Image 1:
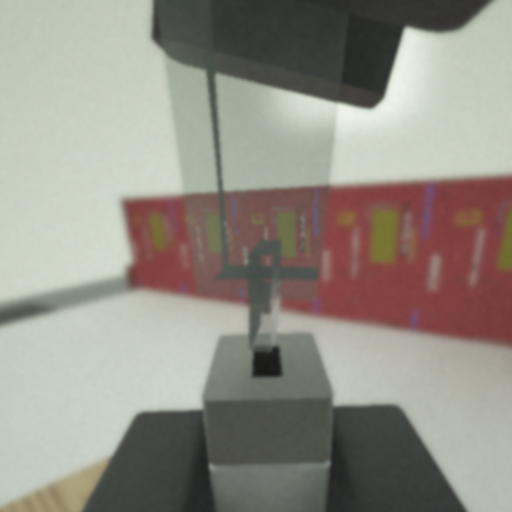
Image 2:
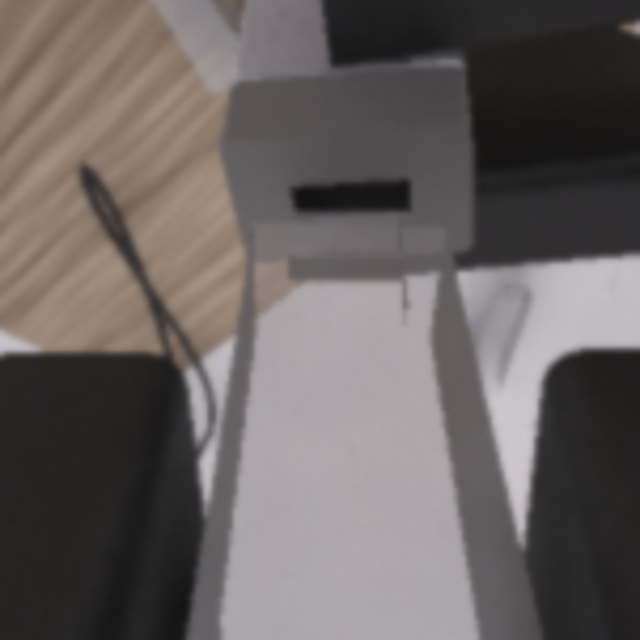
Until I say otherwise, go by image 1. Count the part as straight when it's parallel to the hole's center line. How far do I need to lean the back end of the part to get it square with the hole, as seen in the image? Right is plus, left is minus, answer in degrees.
-2°
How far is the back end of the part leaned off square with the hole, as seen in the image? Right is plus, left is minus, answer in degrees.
2°
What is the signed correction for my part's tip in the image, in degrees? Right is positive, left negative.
2°
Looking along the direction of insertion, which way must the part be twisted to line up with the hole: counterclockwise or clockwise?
counterclockwise
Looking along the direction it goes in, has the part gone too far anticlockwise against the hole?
No
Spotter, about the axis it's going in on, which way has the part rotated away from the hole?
Clockwise
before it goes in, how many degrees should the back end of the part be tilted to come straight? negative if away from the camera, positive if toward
-3°
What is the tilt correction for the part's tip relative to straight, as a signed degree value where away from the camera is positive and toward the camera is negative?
-3°
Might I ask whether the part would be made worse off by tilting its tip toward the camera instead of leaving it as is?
No
